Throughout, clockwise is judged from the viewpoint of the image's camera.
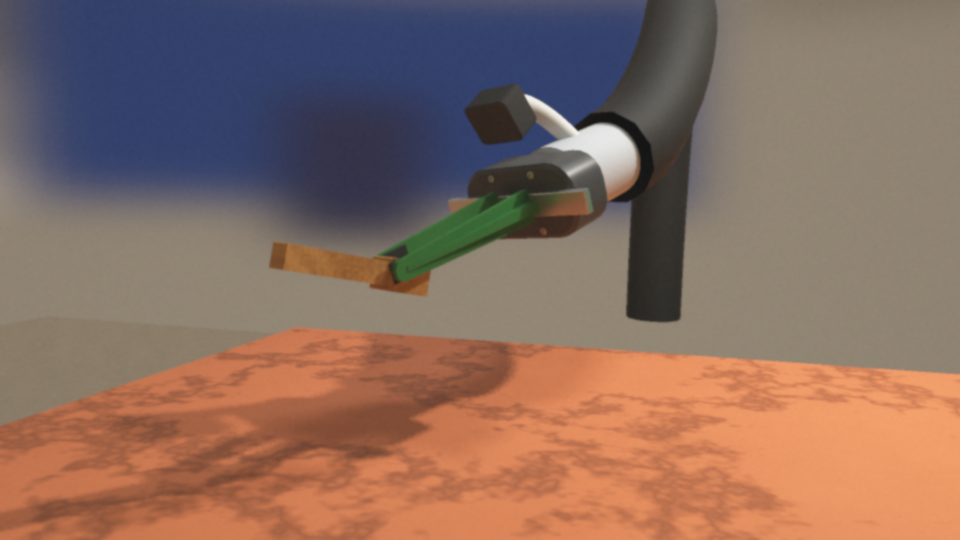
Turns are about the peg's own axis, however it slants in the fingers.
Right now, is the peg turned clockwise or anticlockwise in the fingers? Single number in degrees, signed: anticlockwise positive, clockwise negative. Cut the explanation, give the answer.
-4

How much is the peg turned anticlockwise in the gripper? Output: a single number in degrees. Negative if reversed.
-4
